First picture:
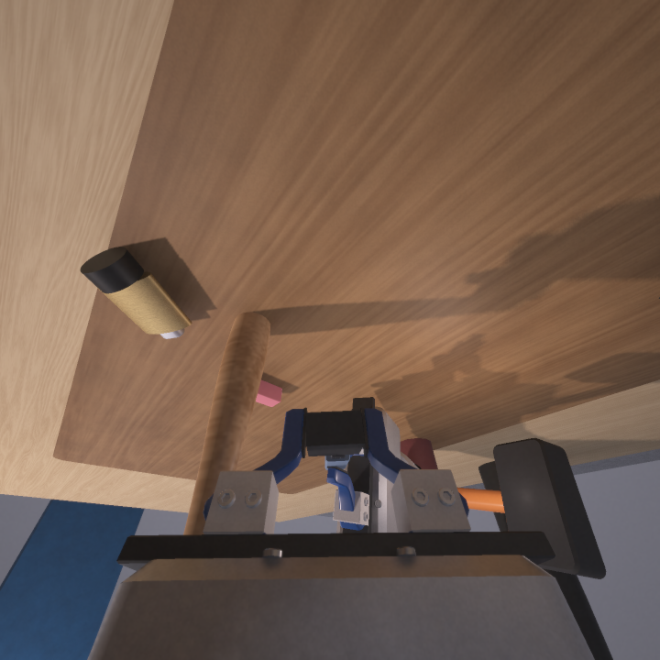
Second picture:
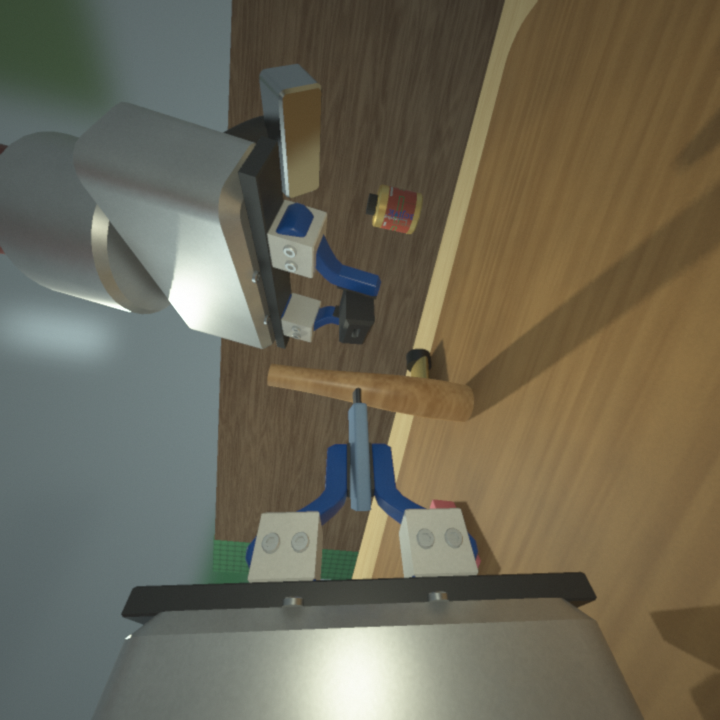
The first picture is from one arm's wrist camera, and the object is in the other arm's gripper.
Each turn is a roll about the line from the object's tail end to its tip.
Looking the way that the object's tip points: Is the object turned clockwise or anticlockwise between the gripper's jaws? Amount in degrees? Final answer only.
10 deg clockwise
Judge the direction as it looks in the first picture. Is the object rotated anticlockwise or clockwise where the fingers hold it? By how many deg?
10 deg anticlockwise
